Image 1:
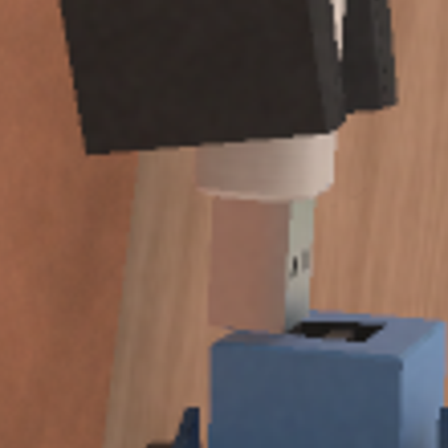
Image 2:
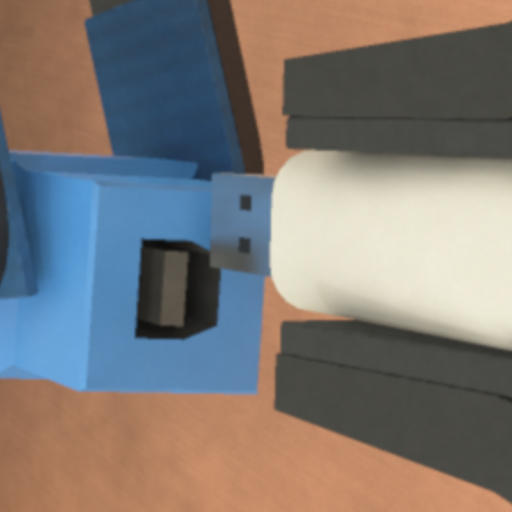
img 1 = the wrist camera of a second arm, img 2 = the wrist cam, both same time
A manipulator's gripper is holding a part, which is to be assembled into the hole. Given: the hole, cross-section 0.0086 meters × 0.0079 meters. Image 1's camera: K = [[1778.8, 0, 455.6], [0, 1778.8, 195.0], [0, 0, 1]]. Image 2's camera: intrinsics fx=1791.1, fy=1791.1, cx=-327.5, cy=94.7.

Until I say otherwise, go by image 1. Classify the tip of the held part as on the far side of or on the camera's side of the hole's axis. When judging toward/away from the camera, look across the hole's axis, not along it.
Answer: Camera's side

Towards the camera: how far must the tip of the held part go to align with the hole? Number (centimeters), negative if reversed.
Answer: -0.45

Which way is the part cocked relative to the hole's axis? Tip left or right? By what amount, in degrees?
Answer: Left, 2 degrees

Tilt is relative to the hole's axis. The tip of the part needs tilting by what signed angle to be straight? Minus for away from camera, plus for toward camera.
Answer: +2°

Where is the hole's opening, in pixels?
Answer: [333, 330]

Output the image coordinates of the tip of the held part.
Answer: [256, 322]

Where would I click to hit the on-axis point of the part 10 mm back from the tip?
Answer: [262, 211]

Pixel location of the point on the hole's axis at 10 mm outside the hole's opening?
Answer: [337, 221]

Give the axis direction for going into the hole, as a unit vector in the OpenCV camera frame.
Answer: [-0.04, 0.99, 0.12]

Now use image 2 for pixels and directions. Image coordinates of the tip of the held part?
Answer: [248, 220]

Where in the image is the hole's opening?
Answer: [179, 289]

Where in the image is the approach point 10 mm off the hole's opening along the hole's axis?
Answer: [244, 306]

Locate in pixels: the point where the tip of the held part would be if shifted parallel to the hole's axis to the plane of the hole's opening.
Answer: [238, 218]

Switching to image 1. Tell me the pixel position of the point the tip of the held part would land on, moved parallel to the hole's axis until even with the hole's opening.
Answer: [255, 338]

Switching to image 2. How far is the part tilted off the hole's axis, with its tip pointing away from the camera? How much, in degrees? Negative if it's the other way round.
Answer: 2

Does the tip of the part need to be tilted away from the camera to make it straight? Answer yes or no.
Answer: no

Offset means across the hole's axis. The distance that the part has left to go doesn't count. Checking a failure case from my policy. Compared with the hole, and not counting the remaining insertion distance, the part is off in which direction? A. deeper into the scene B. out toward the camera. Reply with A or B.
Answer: A

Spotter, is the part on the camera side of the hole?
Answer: No
